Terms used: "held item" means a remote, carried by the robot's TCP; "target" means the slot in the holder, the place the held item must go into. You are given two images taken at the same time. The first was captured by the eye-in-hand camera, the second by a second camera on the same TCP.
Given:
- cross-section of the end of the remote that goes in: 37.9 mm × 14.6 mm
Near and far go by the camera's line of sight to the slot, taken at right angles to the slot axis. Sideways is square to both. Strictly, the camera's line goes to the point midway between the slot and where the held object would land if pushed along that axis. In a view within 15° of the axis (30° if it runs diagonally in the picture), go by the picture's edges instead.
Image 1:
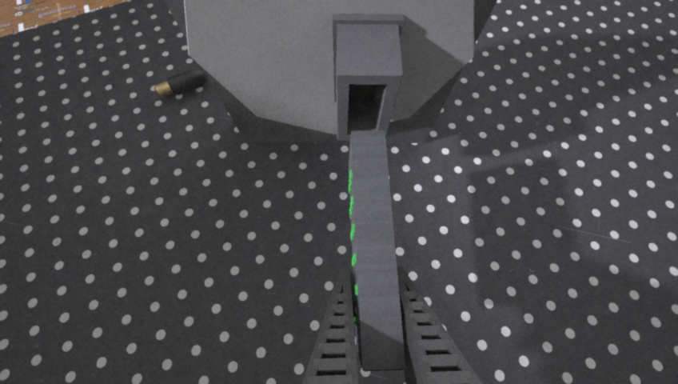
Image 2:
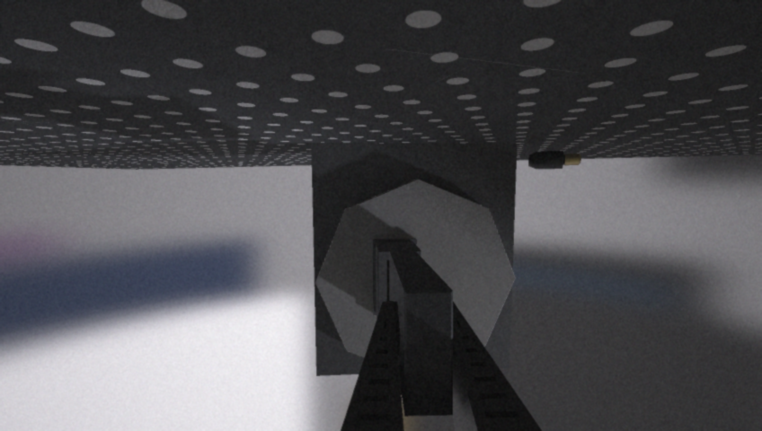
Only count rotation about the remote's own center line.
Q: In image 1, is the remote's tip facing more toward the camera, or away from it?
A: away
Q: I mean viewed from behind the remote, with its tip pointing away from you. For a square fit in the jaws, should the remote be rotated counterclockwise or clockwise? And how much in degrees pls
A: 0°
